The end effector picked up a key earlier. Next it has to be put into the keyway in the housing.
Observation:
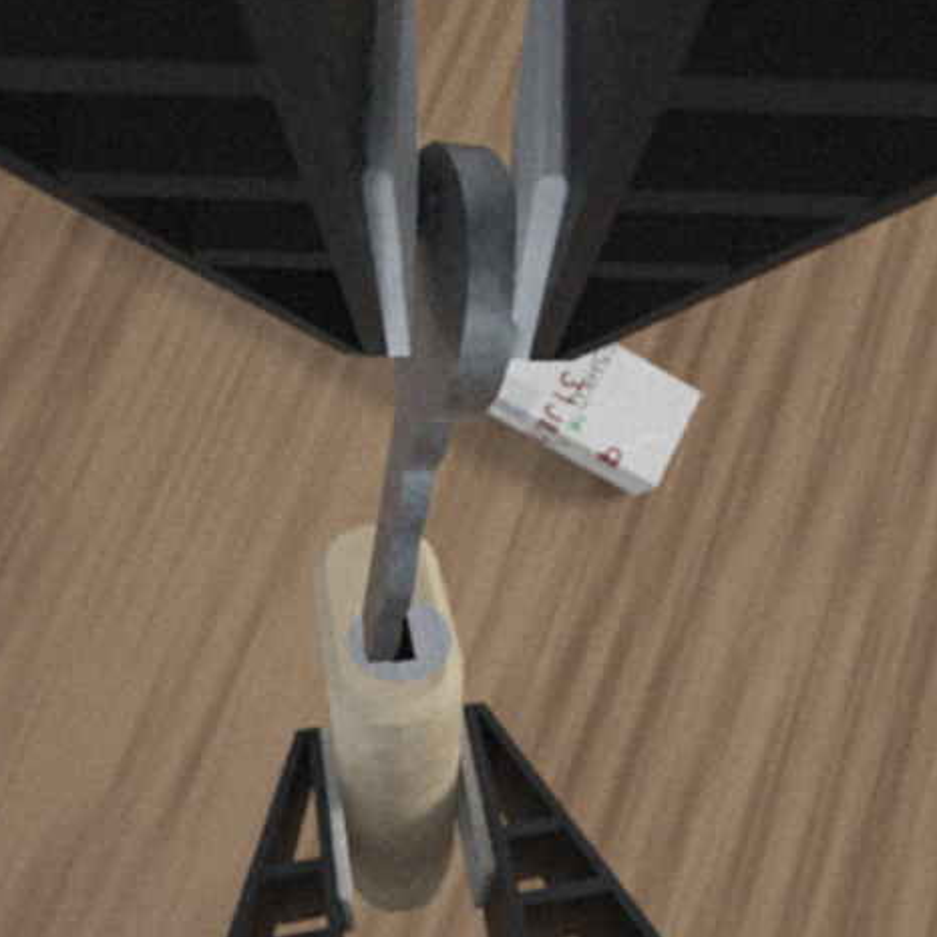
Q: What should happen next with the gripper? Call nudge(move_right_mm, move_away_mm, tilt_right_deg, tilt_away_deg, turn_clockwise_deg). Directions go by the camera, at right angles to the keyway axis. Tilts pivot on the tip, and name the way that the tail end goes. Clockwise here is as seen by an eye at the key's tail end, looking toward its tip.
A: nudge(2.4, 11.7, -9, -5, 4)
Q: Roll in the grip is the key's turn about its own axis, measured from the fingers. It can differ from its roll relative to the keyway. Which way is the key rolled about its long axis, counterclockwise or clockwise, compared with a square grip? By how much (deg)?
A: Counterclockwise, 17°
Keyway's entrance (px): [399, 639]
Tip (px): [378, 655]
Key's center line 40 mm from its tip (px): [447, 286]
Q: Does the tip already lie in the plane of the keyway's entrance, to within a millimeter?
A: No
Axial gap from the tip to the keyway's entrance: 12 mm
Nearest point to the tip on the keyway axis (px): [398, 569]
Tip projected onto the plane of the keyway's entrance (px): [381, 723]
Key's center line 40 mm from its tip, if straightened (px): [359, 304]
